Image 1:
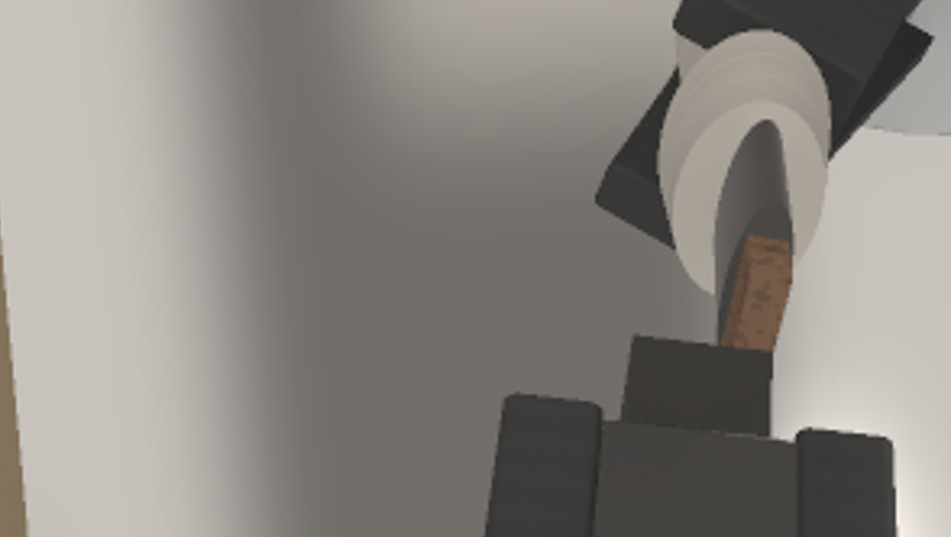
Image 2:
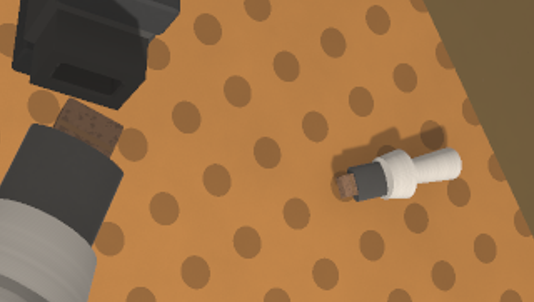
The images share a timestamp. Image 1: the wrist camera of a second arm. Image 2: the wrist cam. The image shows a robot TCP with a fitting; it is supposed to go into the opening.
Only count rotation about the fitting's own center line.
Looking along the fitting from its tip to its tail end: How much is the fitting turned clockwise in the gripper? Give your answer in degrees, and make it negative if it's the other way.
-9
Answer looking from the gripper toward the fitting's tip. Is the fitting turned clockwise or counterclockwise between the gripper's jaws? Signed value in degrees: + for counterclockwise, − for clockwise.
-9
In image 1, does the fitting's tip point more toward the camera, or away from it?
Toward
